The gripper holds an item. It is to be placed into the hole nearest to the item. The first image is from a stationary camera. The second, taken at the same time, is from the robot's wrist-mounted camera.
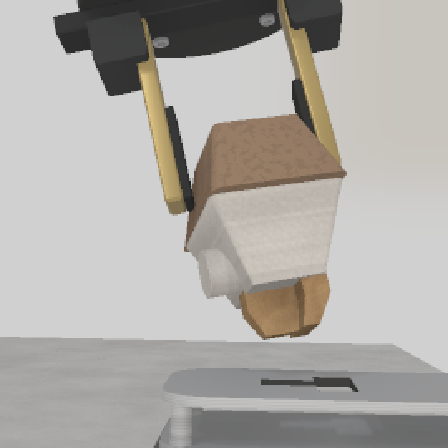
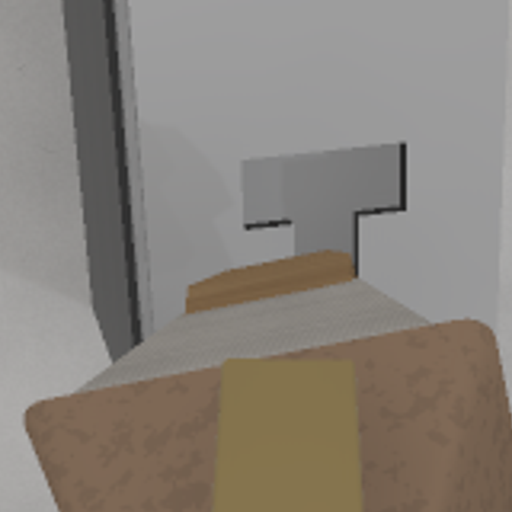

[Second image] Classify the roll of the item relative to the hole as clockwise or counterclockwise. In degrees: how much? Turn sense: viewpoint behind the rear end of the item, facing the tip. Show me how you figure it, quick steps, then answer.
Across its tip, its midline runs from [239, 310] to [338, 290]
Matched to the hole, that would run from [237, 300] to [339, 300]
So it's rolled about 14° counterclockwise
Final answer: counterclockwise, 14°

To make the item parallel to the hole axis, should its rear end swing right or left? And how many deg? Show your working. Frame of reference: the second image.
Tip at [288, 300]
10 mm back along its center line: [288, 349]
If it were straight, that would be at [310, 329]
The difference has a component of 20.1 px left
At about 7.79 px/mm, that's 20.1 / 7.79 = 2.6 mm
Its rear end leans asin(2.6 / 10) = 15° that way, so its tip points right
Final answer: right, 15°

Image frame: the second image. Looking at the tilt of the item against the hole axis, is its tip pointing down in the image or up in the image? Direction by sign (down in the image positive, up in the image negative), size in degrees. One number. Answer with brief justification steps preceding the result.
Tip at [288, 300]
10 mm back along its center line: [288, 349]
If it were straight, that would be at [310, 329]
The difference has a component of 19.3 px down in the image
At about 7.37 px/mm, that's 19.3 / 7.37 = 2.6 mm
Its rear end leans asin(2.6 / 10) = 15° that way, so its tip points up in the image
Final answer: -15

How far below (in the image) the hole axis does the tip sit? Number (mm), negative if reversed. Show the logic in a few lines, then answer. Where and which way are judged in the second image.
Tip at [288, 300], hole at [326, 232]
Gap along the axis ≈ 11.2 mm
Pushed straight in, it lands at [267, 271]
Its miss has a component of 33.2 px down in the image
Scale that way ≈ 6.82 px/mm
Offset = 33.2 / 6.82 = 4.9 mm
Final answer: 4.9

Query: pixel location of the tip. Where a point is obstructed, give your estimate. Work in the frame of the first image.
[289, 333]

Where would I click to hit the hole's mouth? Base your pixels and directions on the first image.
[307, 383]

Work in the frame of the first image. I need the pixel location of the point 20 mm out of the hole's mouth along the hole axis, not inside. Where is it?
[309, 301]

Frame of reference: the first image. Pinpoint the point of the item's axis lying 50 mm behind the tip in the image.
[247, 157]

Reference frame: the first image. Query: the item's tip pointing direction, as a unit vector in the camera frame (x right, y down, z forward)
[0.23, 0.91, -0.34]

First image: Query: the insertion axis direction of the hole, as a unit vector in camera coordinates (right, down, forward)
[-0.03, 1.00, -0.09]

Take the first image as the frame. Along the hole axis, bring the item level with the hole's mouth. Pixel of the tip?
[288, 377]
